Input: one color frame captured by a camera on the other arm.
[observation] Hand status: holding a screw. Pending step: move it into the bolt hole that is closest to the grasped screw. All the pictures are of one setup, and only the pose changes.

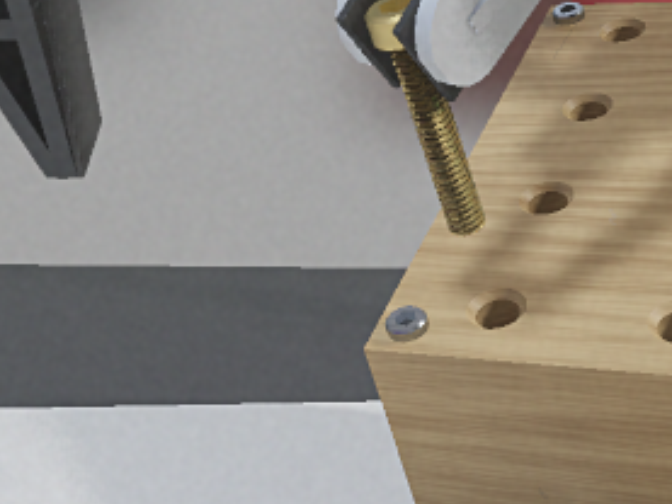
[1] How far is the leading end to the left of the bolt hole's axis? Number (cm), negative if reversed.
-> 0.1
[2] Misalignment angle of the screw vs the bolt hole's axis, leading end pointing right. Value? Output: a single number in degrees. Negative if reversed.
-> 3
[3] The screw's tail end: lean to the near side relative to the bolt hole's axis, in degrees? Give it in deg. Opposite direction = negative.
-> -4
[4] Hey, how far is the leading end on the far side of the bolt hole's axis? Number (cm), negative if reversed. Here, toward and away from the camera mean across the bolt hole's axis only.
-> 0.1
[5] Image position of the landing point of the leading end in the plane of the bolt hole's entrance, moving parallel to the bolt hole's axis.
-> (488, 305)

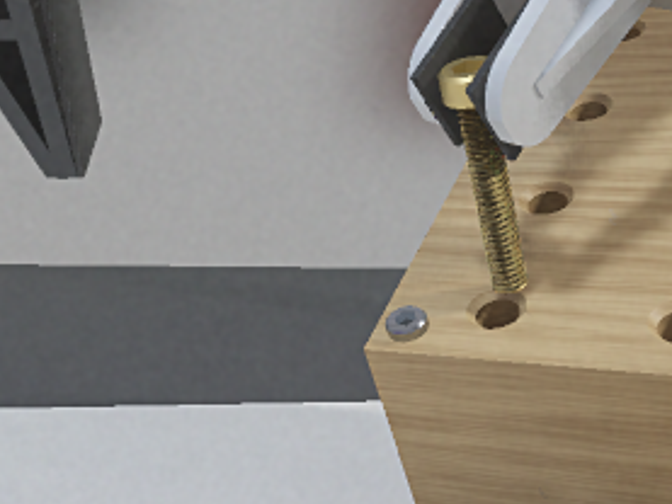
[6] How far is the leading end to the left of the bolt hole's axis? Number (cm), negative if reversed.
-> -0.3
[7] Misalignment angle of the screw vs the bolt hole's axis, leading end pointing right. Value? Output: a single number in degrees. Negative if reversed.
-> -2
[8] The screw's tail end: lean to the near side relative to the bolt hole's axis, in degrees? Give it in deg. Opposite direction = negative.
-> -8
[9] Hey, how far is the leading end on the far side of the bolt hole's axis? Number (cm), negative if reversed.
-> 0.3
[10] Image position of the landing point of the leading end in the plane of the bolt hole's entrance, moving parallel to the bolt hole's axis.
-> (511, 291)

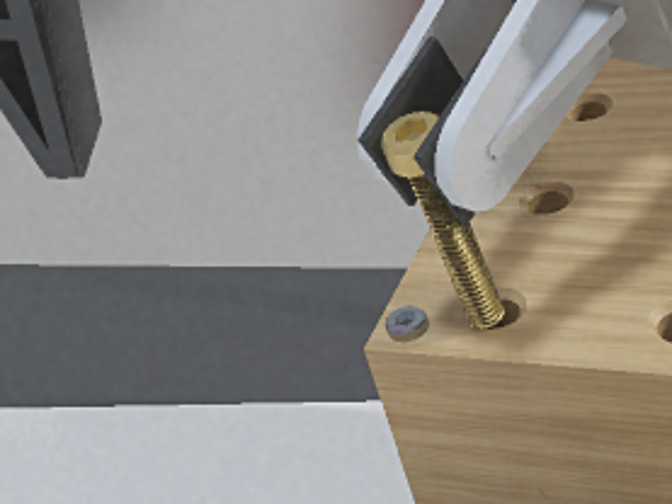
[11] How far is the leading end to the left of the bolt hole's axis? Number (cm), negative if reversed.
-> 0.2
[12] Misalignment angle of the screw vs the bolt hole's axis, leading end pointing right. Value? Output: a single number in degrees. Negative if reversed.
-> 6
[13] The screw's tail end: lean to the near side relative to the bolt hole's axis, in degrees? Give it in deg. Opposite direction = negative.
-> 3
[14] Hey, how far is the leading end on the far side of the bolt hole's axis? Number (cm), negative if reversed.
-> -0.2
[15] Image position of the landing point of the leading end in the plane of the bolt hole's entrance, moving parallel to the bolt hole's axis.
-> (487, 317)

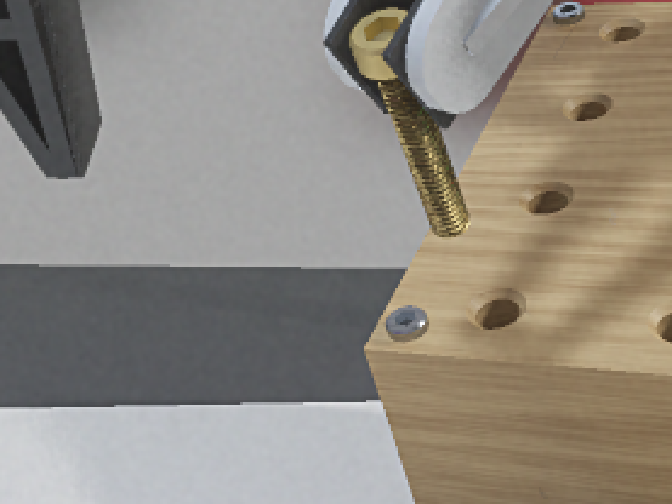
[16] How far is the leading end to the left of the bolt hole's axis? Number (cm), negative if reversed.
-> 0.4
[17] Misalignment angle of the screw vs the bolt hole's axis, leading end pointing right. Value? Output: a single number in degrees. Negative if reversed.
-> 3
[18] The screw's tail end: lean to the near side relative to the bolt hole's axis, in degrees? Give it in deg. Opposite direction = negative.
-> 10
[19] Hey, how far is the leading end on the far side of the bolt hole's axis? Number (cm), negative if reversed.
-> -0.3
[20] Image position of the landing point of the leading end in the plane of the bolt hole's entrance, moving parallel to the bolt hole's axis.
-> (477, 324)
